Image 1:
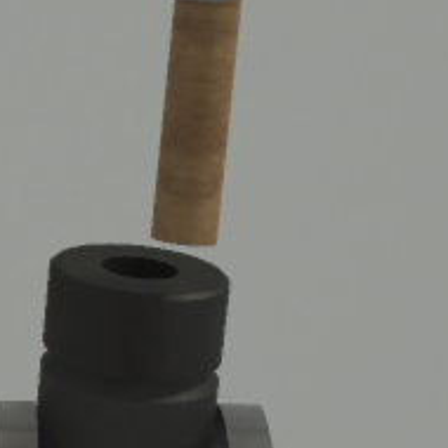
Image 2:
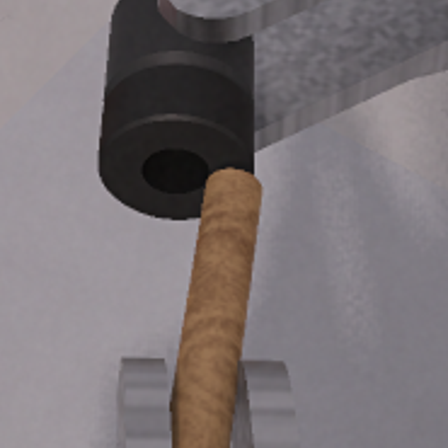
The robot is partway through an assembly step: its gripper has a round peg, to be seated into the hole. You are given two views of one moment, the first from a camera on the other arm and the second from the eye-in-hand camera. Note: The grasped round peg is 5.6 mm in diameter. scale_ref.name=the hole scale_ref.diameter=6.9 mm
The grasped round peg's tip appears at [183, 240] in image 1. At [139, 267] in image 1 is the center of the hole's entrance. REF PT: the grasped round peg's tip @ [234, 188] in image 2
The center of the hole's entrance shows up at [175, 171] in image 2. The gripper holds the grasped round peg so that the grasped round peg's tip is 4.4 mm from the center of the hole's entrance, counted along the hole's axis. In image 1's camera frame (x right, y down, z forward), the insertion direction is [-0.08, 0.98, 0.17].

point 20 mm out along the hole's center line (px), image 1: [162, 45]
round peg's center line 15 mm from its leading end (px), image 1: [201, 63]
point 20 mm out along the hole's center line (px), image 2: [168, 332]
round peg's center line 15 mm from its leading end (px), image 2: [216, 309]
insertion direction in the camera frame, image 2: [0.11, -0.68, 0.72]
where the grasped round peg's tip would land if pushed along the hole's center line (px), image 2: [234, 155]
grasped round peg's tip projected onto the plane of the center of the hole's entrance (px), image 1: [178, 290]
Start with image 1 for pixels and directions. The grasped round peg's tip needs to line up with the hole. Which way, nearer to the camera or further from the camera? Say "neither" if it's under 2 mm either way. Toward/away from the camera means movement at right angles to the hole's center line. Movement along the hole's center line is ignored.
further
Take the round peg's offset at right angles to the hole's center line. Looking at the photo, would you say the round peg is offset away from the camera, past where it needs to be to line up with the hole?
No
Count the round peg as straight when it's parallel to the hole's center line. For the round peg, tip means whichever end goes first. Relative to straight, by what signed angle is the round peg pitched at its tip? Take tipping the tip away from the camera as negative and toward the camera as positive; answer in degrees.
+6°
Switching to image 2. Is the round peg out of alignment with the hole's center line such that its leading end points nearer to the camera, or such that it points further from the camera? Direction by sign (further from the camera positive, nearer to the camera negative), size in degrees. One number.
1
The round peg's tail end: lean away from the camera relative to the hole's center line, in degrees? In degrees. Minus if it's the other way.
-1
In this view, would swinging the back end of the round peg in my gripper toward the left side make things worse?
Yes
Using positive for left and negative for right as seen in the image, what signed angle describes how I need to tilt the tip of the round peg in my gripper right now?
6°
